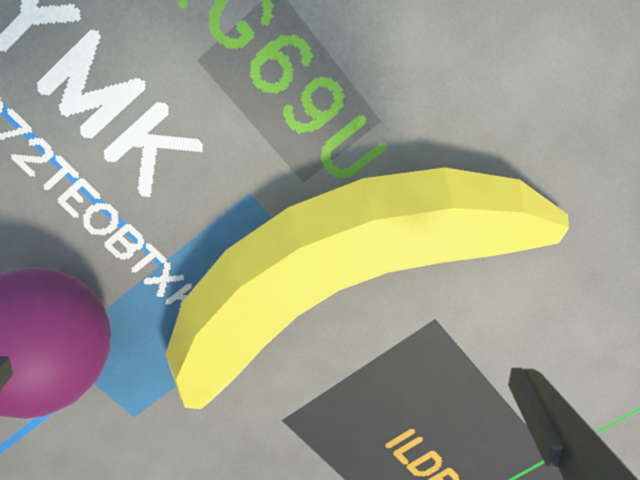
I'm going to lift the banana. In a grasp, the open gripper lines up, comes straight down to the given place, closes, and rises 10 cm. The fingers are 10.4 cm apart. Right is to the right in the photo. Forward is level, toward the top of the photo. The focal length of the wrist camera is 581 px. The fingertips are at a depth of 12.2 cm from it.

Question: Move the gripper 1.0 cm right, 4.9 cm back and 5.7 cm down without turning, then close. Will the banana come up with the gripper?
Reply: No

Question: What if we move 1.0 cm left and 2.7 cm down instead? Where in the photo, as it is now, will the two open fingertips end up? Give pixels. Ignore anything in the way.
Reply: (24, 301) and (438, 310)
